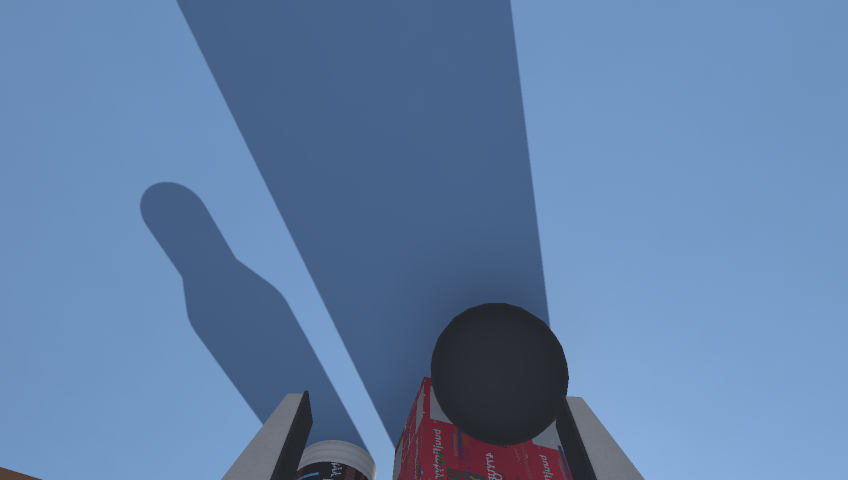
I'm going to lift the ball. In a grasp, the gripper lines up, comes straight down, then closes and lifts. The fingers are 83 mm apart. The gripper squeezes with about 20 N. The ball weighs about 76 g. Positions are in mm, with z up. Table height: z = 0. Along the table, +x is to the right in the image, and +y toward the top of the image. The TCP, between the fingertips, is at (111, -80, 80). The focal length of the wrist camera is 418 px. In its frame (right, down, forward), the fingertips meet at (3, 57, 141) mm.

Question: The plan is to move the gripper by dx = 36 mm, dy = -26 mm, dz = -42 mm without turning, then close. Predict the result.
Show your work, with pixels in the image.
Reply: Open fingertips: (420, 380) and (605, 382)
Their height above the table: 38 mm
Way in: clear.
The fingers overlap it by 24 mm from their tips.
Width at the pads: 59 mm
Once gripped, the pads press on it about 10° from head-on.
Weight: about 76 g
Center of mass: (497, 370), 1 mm horizontally from the middle of where it's gripped
The pads can hold that.
Answer: It's held firmly, and lifts cleanly.

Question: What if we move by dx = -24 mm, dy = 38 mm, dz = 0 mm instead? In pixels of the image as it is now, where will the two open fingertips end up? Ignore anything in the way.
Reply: (217, 311) and (491, 313)

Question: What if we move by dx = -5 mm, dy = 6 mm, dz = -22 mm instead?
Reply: (312, 351) and (531, 353)

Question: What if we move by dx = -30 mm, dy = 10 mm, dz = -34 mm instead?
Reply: (256, 322) and (461, 324)

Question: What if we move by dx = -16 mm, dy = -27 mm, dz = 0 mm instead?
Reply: (273, 460) and (502, 464)

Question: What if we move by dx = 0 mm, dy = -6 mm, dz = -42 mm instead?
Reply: (338, 343) and (529, 345)

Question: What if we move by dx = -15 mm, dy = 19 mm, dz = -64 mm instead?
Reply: (310, 268) and (491, 269)
